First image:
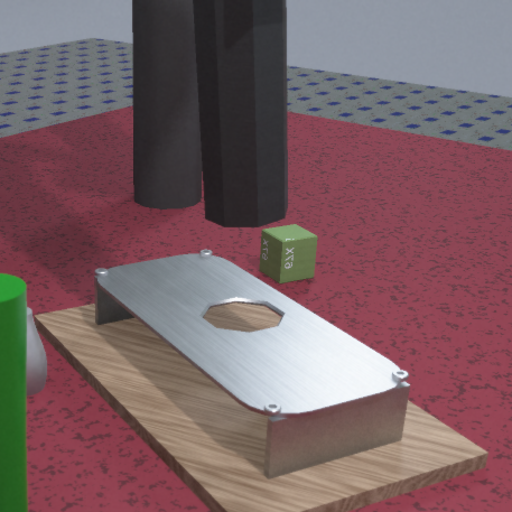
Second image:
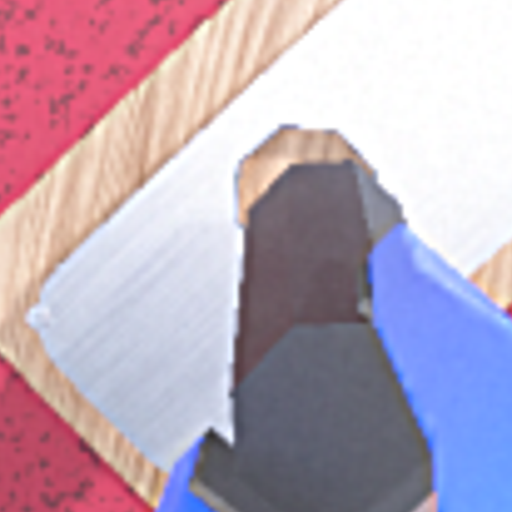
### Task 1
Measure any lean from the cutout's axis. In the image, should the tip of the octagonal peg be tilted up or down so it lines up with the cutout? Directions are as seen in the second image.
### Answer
down

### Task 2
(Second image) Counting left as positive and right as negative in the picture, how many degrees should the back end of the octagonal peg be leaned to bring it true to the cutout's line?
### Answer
4°

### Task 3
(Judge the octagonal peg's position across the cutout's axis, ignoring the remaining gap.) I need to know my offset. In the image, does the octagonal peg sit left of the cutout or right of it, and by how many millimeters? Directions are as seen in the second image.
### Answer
Right of it, 6 mm
